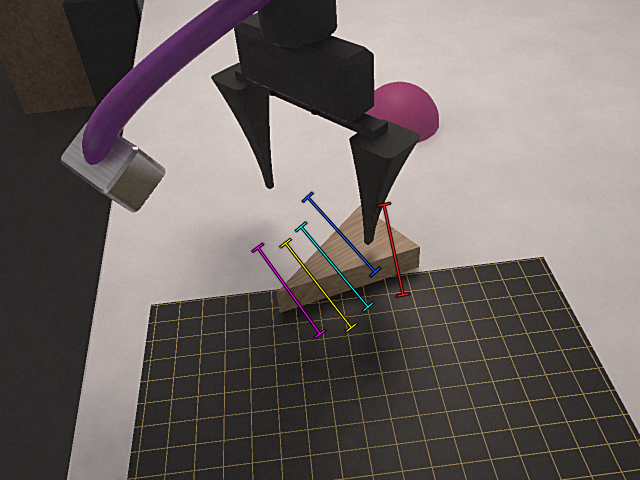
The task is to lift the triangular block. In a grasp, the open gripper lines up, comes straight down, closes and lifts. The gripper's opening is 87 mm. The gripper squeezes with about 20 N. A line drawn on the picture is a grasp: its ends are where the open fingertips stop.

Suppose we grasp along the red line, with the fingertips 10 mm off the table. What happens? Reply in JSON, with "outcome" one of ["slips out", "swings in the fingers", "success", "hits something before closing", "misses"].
{"outcome": "slips out"}
